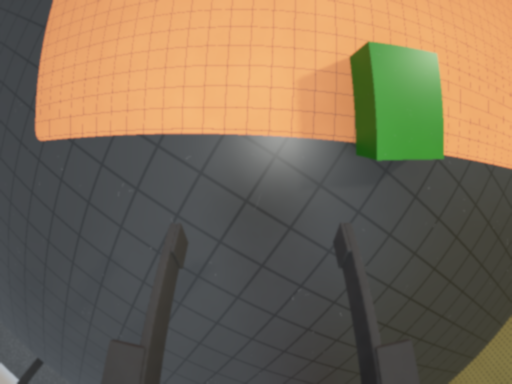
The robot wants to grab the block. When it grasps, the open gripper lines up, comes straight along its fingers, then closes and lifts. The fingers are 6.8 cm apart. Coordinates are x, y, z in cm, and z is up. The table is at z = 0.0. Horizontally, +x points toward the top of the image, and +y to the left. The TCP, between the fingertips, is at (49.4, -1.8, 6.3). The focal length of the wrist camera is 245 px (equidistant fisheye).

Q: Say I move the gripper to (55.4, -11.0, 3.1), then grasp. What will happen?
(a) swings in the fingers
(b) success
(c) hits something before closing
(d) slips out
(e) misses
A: b
